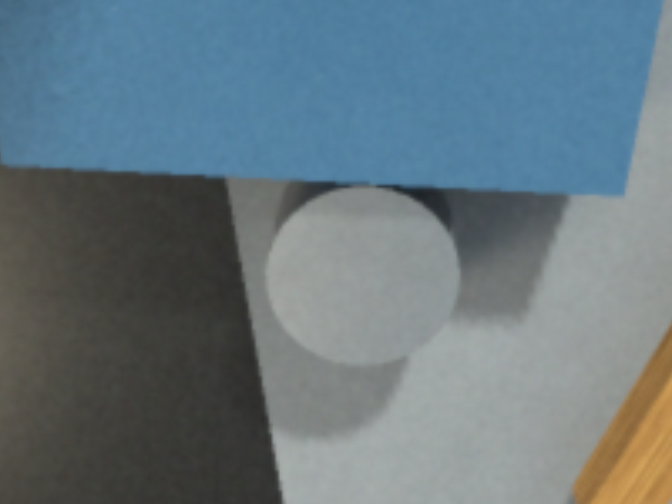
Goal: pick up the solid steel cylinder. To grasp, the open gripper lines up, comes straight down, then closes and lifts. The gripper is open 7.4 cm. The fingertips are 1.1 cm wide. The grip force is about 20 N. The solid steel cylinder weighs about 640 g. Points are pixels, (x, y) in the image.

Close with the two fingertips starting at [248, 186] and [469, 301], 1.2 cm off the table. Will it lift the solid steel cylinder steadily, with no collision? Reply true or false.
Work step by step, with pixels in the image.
Way in: clear.
The fingers overlap it by 2.6 cm from their tips.
Width at the pads: 5.2 cm
Once gripped, the pads press on it head-on.
Weight: about 640 g
Center of mass: [363, 253], 0.1 cm horizontally from the middle of where it's gripped
The pads can hold that.
Answer: true
